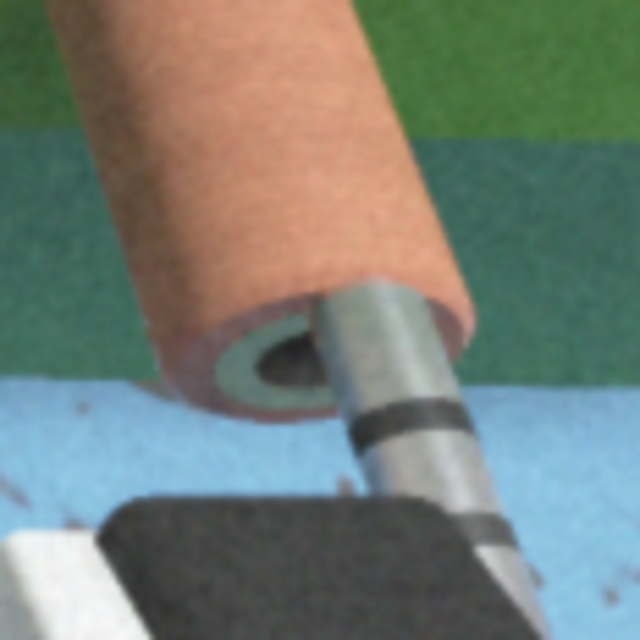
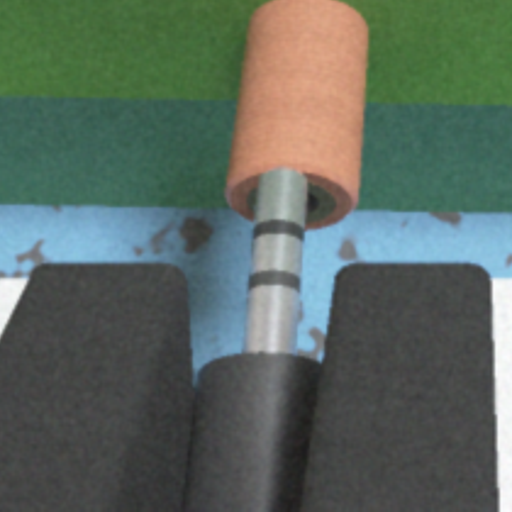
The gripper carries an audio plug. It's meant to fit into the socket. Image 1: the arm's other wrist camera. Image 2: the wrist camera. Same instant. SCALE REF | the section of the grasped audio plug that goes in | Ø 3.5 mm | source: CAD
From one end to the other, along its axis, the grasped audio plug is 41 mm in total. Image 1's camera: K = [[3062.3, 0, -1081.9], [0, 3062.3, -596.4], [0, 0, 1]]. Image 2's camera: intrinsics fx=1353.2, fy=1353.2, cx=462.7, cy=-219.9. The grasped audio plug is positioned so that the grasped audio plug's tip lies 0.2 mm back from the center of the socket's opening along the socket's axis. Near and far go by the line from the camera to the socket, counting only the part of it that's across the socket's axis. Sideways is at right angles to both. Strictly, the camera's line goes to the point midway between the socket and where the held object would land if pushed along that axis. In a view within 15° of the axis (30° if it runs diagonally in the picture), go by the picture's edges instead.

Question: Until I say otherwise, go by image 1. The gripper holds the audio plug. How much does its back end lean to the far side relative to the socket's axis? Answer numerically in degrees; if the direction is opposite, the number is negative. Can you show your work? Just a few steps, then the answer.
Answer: Tip at (359, 295)
10 mm back along its center line: (477, 614)
If it were straight, that would be at (476, 608)
The difference has a component of 6.3 px to the far side
At about 14.37 px/mm, that's 6.3 / 14.37 = 0.4 mm
Its back end leans asin(0.4 / 10) = 2° that way, so its tip points to the near side
Final answer: 2
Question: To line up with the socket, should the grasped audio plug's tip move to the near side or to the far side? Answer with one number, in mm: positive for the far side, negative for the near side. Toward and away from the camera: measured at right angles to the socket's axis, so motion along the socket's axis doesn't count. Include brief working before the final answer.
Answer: Image 1: tip at (359, 295), socket at (319, 357)
Image 2: tip at (283, 174), socket at (291, 202)
Let g be the gap along the axis, d the offset away from image 1's camera, and s the offset to the right in image 1
s ≈ 1.8 mm
In image 1 it looks -1.5 mm out along the axis: 0.9 g + 0.44 d = -1.5
In image 2 it looks -0.8 mm across the axis (right is positive): 0.57 d + 0.82 s = -0.8
Solving: g = 0.3 mm, d = -4.0 mm
Final answer: 4.0
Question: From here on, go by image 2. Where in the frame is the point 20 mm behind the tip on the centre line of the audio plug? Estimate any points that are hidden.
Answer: (258, 480)
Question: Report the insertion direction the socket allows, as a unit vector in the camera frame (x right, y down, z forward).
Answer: [0.00, -0.70, 0.72]
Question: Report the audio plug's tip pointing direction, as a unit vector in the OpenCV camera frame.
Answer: [-0.02, -0.73, 0.69]
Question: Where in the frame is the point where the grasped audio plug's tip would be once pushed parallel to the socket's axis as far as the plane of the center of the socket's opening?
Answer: (283, 171)
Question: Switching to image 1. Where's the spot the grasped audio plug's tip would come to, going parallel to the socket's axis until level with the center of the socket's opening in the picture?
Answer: (357, 289)
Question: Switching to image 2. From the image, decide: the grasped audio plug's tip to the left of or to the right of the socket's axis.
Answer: left
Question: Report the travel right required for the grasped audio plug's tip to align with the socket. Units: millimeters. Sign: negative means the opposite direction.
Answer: 0.8
